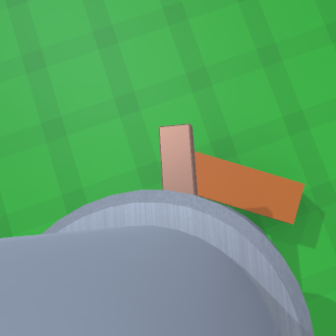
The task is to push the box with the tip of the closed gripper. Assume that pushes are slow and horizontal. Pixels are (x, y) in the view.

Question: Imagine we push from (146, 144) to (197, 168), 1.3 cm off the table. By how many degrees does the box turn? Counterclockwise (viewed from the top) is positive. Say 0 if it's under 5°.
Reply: 0

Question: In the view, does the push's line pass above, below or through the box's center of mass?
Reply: Through it
